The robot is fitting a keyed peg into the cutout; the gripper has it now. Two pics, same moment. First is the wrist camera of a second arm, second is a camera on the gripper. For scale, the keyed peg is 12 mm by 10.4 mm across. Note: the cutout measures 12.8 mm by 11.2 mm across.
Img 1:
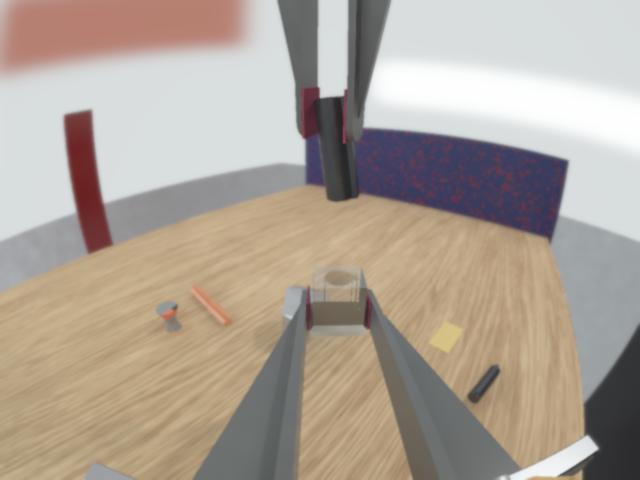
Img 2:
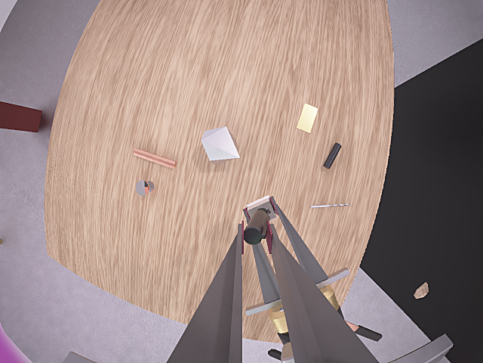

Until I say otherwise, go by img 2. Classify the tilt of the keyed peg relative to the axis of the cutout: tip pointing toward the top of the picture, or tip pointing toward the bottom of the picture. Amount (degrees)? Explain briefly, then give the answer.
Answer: Tip at (260, 217)
30 mm back along its center line: (254, 232)
If it were straight, that would be at (260, 229)
The difference has a component of 2.6 px toward the bottom of the picture
At about 1.75 px/mm, that's 2.6 / 1.75 = 1.5 mm
Its rear end leans asin(1.5 / 30) = 3° that way, so its tip points toward the top of the picture
So: Up, 3°
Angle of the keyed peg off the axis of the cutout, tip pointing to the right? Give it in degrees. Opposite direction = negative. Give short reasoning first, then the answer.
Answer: Tip at (260, 217)
30 mm back along its center line: (254, 232)
If it were straight, that would be at (260, 229)
The difference has a component of 6.9 px to the left
At about 1.84 px/mm, that's 6.9 / 1.84 = 3.8 mm
Its rear end leans asin(3.8 / 30) = 7° that way, so its tip points to the right
So: 7
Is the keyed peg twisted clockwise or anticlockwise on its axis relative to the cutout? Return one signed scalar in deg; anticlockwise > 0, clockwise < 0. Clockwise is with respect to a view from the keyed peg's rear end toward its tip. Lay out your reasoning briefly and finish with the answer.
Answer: Across its tip, its midline runs from (252, 216) to (268, 217)
Matched to the cutout, that would run from (253, 220) to (267, 214)
So it's rolled about 25° clockwise
So: -25
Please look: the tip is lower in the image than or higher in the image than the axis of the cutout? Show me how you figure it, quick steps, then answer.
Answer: Tip at (260, 217), cutout at (262, 214)
Gap along the axis ≈ 29.5 mm
Pushed straight in, it lands at (259, 208)
Its miss has a component of 6.1 px toward the top of the picture
Scale that way ≈ 1.19 px/mm
Offset = 6.1 / 1.19 = 5.1 mm
So: Higher
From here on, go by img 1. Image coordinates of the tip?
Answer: (340, 198)
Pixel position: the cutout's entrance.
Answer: (338, 276)
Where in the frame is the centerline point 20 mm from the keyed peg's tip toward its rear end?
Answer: (334, 143)
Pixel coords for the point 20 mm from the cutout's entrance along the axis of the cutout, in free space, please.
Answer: (340, 228)
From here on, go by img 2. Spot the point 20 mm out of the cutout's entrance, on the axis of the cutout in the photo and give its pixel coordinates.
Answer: (262, 220)
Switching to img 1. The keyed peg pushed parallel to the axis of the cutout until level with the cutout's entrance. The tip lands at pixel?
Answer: (338, 269)
